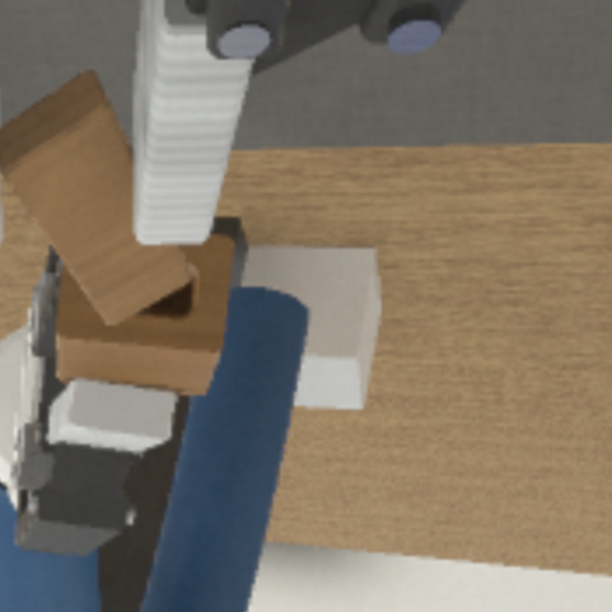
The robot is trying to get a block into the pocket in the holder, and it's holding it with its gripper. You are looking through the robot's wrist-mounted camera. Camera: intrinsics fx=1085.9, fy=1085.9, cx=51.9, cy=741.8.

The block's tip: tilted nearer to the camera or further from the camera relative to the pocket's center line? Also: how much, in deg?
Nearer, 1°

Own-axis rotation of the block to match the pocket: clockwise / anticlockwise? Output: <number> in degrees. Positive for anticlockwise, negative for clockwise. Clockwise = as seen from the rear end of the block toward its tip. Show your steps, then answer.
Across its tip, its midline runs from [105, 312] to [184, 265]
Matched to the pocket, that would run from [102, 291] to [187, 286]
So it's rolled about 29° anticlockwise
Answer: -29

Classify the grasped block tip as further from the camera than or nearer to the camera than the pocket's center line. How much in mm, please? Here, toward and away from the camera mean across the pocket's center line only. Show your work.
Tip at [144, 289], pocket at [144, 287]
Gap along the axis ≈ 18.5 mm
Pushed straight in, it lands at [137, 335]
Its miss has a component of 48.9 px nearer to the camera
Scale that way ≈ 5.78 px/mm
Offset = 48.9 / 5.78 = 8.5 mm
Answer: Nearer, 8.5 mm

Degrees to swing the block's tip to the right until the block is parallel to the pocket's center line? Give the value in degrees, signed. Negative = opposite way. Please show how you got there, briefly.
Tip at [144, 289]
30 mm back along its center line: [81, 182]
If it were straight, that would be at [159, 188]
The difference has a component of 77.7 px to the left
At about 7.78 px/mm, that's 77.7 / 7.78 = 10.0 mm
Its rear end leans asin(10.0 / 30) = 19° that way, so its tip points to the right
Answer: -19

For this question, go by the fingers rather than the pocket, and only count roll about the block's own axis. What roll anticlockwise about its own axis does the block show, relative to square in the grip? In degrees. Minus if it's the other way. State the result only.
21

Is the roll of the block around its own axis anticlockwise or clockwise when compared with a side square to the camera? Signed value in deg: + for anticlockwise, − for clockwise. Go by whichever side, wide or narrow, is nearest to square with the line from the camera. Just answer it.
-5

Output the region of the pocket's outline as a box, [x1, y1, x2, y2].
[93, 258, 196, 315]

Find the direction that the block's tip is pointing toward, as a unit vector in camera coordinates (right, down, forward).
[0.35, 0.07, 0.93]

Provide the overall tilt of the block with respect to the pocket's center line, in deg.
19°
